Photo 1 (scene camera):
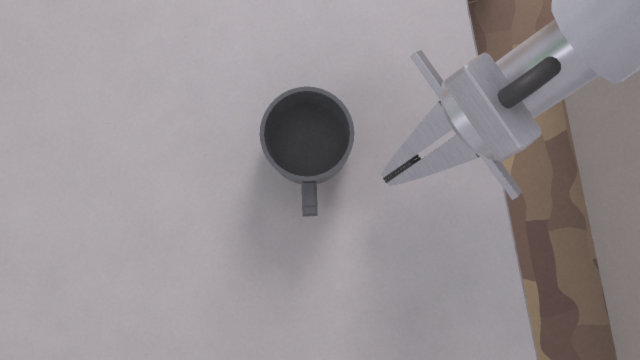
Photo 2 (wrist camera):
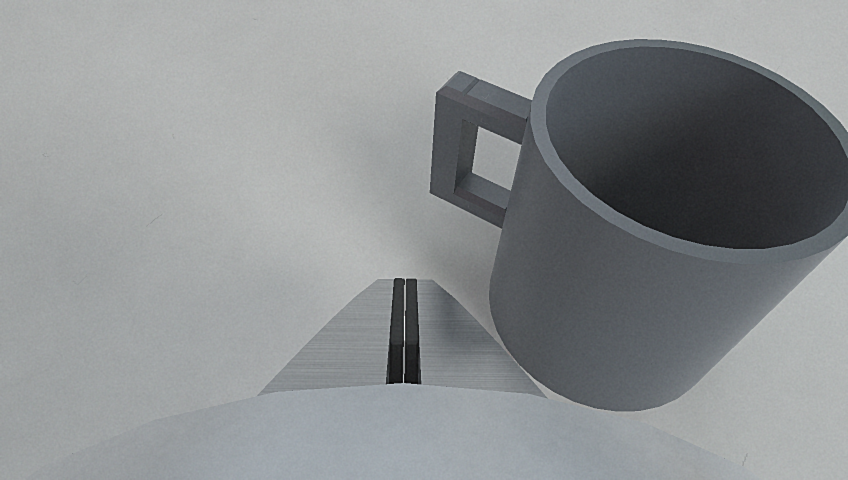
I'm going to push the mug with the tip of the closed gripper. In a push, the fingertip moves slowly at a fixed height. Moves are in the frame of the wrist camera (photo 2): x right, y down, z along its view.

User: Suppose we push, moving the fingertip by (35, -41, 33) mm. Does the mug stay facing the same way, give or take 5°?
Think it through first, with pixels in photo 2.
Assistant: The push goes from (404, 313) to (532, 151).
In photo 2, it goes mostly up.
The center of mass is at (610, 236). Projected to the push's height, it's at (632, 192).
The push's line passes left of the center of mass.
Pushing up, left of the center of mass, turns it clockwise.
Answer: No

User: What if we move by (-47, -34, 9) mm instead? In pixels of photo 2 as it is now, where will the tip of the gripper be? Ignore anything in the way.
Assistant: (209, 165)

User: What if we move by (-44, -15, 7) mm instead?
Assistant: (215, 246)

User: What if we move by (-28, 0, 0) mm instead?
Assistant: (279, 313)

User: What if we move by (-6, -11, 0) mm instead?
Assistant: (379, 261)
